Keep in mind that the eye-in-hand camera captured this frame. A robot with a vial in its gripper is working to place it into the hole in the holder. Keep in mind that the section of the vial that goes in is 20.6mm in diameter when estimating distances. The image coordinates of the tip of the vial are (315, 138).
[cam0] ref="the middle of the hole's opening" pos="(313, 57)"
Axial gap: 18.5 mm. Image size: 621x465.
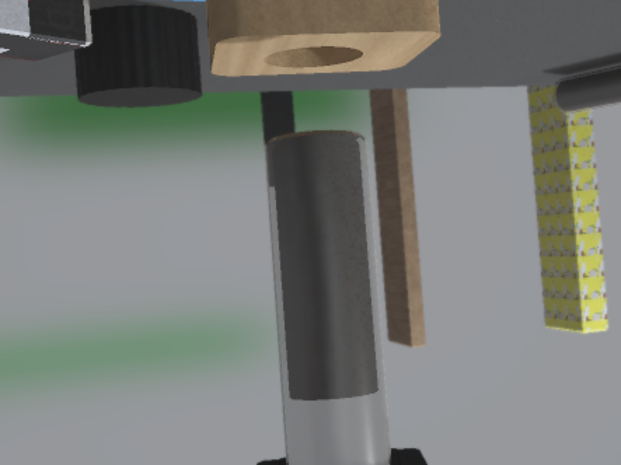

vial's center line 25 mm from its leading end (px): (324, 262)
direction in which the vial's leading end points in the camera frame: [-0.08, -0.99, 0.07]
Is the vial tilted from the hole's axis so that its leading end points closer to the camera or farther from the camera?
farther
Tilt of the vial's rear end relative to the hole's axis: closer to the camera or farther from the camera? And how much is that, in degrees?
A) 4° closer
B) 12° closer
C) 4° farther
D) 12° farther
A
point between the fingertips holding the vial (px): (339, 462)
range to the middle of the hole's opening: 19.1 cm
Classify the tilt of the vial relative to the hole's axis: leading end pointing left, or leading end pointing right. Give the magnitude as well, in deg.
0°
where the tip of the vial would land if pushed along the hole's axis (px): (308, 47)
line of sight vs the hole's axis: 79°
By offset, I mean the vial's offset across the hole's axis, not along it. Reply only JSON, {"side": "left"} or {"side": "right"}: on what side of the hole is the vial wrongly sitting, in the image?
{"side": "left"}
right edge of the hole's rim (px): (362, 54)
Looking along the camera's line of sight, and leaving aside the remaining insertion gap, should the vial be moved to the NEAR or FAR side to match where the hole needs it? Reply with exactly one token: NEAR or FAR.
FAR
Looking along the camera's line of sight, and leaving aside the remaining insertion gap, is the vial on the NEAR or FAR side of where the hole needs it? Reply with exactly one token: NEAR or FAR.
NEAR
